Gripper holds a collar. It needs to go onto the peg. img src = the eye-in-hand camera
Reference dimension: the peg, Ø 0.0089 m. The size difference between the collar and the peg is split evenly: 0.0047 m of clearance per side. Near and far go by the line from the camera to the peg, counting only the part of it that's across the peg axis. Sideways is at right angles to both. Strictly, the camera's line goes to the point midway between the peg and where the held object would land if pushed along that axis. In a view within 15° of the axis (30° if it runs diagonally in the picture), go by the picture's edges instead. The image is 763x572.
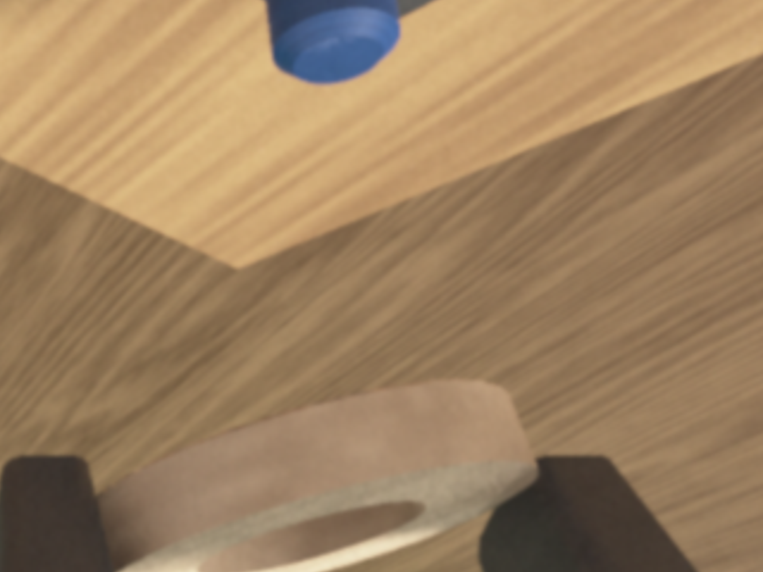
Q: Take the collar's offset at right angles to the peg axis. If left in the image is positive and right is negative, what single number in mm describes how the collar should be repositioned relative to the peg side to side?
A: -7 mm

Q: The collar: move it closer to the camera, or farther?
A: Closer

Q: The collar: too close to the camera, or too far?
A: Too far

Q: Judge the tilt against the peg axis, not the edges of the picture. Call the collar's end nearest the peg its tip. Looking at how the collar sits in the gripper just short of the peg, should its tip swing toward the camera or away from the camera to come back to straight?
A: Its tip should swing 6° away from the camera.

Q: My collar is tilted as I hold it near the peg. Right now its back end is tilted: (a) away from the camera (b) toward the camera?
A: a

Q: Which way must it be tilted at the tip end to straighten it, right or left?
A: right

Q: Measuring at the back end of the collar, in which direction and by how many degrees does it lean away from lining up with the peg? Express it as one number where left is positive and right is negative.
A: -11°
